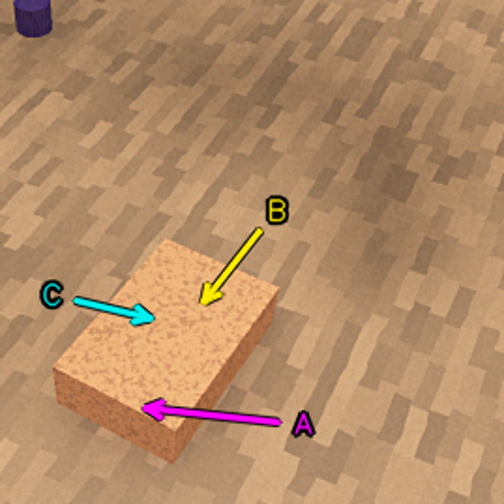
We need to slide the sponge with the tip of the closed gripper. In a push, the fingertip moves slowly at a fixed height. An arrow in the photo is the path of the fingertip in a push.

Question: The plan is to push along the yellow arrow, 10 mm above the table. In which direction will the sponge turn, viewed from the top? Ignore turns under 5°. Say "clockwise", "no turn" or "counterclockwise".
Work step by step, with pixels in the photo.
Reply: The push goes from [259, 231] to [204, 301].
In the photo, it goes mostly down.
The center of mass is at [168, 344].
The push's line passes through the center of mass.
Pushing down, through the center of mass, slides it with almost no turn.
Answer: no turn
